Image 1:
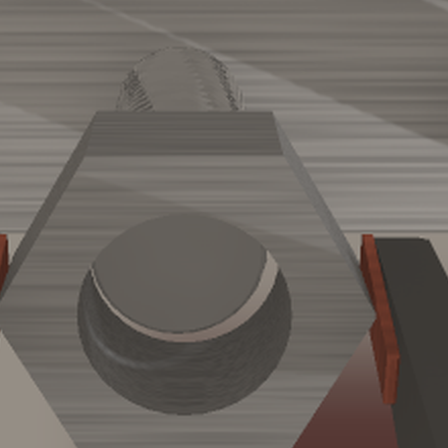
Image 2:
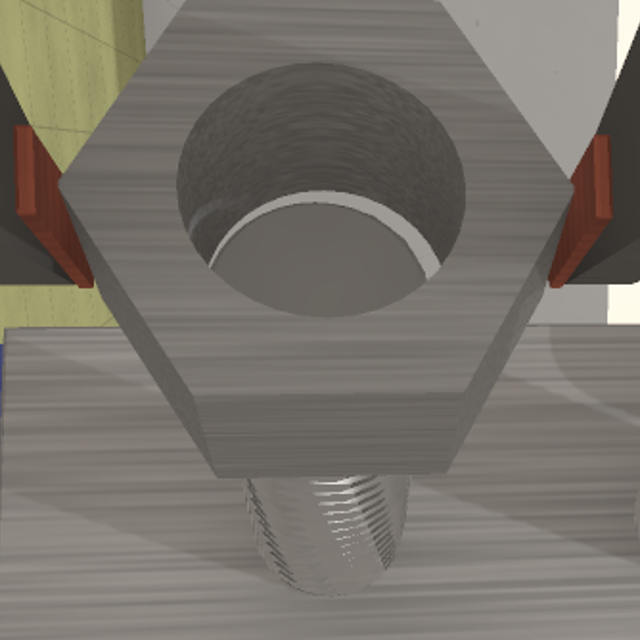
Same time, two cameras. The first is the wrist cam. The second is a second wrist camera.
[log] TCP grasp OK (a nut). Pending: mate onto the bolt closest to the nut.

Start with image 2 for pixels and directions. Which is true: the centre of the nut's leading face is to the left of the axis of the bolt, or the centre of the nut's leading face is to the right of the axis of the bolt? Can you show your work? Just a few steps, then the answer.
Leading end at (327, 298), bolt at (318, 299)
Gap along the axis ≈ 0.2 mm
Pushed straight on, it lands at (327, 299)
Its miss has a component of 8.6 px right
Scale that way ≈ 9.9 px/mm
Offset = 8.6 / 9.9 = 0.9 mm
Answer: Right
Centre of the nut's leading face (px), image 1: (184, 253)
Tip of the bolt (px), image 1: (177, 253)
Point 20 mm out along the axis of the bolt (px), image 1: (176, 314)
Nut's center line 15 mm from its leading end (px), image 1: (184, 298)
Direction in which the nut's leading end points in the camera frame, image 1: [0.00, -0.22, 0.98]
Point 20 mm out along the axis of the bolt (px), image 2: (313, 190)
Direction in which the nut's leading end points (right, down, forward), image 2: [-0.13, 0.26, 0.96]
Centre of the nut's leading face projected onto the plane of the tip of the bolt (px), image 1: (184, 253)
